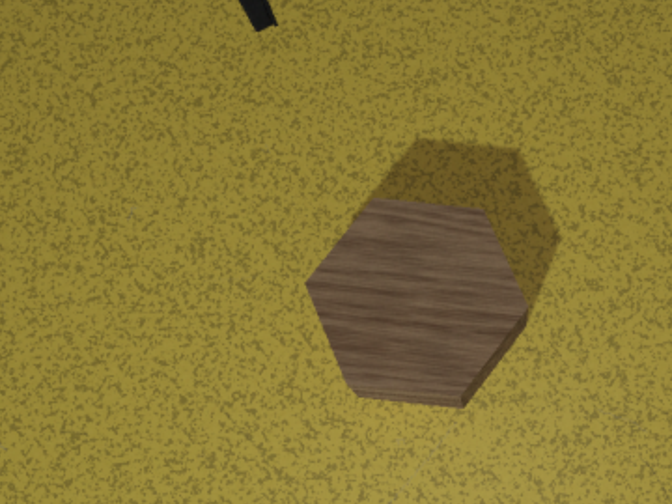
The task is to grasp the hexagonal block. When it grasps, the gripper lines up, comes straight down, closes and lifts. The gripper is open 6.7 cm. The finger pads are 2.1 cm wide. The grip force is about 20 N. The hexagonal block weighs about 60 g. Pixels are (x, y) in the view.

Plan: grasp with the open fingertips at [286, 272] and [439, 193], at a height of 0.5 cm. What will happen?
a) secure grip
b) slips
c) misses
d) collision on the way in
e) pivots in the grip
b
